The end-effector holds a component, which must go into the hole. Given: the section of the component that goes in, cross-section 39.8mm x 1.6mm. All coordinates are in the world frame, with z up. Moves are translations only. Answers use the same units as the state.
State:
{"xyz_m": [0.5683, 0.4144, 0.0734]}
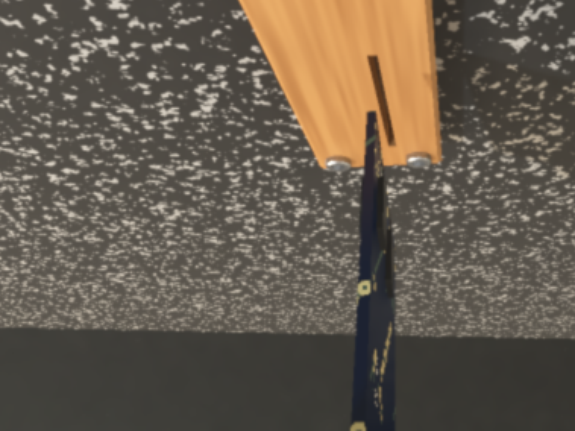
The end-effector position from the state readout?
[0.5683, 0.4144, 0.0734]
